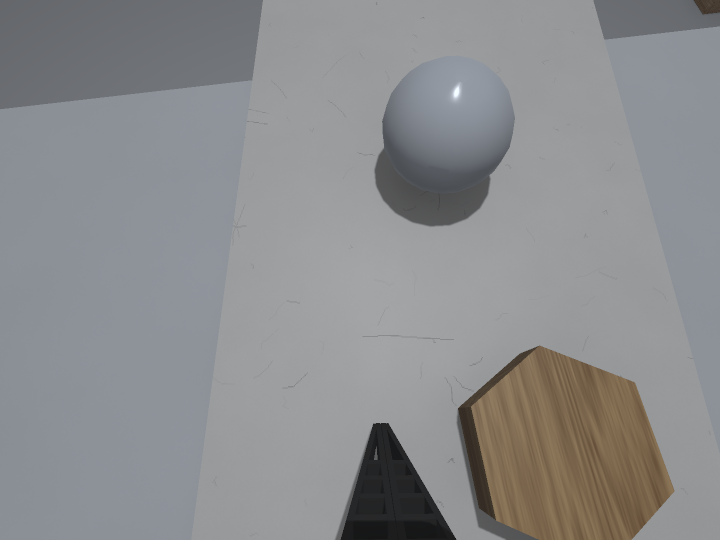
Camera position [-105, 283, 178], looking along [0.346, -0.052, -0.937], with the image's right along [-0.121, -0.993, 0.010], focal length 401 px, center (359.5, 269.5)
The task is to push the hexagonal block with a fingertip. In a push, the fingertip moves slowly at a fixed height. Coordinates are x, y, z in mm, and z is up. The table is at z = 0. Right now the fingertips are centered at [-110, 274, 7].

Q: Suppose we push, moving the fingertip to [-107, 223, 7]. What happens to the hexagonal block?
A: It slides, and turns clockwise by about 5° (seen from above).

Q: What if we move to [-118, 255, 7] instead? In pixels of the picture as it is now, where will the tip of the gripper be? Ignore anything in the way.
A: [430, 444]

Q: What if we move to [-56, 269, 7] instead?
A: [374, 298]

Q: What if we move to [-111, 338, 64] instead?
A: [142, 470]
